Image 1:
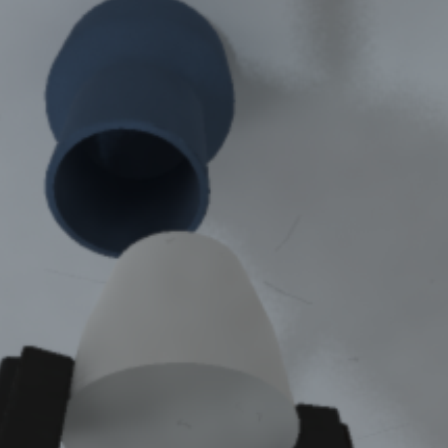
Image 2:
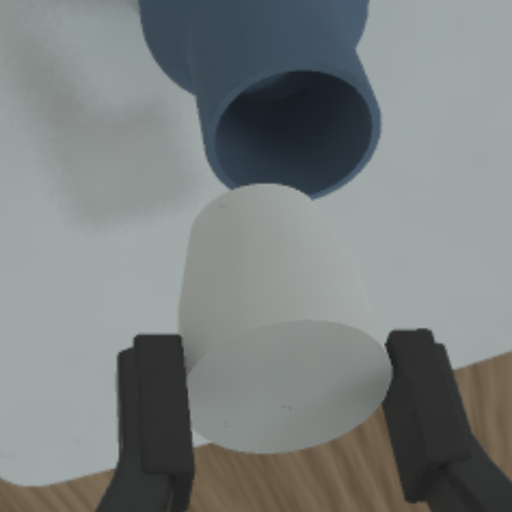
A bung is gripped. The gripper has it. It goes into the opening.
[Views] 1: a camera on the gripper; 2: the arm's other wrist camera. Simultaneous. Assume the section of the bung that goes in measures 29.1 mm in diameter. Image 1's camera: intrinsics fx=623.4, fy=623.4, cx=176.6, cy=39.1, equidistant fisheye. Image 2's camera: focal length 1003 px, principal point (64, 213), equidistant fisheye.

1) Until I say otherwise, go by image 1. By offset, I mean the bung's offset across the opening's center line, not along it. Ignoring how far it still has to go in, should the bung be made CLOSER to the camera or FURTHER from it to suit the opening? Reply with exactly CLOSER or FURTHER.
CLOSER

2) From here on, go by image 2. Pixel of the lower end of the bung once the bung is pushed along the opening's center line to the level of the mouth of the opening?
(237, 141)

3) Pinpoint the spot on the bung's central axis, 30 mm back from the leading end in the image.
(284, 377)

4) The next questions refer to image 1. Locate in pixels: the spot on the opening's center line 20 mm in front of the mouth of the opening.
(118, 253)

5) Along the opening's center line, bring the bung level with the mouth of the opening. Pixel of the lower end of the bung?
(178, 205)

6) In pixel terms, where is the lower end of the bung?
(178, 285)

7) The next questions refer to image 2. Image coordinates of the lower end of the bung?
(257, 236)

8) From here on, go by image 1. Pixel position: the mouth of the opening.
(126, 195)

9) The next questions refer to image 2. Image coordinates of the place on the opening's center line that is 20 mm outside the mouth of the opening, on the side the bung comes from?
(314, 209)

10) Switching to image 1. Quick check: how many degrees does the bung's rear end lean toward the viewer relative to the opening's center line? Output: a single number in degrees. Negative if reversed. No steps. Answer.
0

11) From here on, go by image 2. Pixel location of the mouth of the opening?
(294, 137)
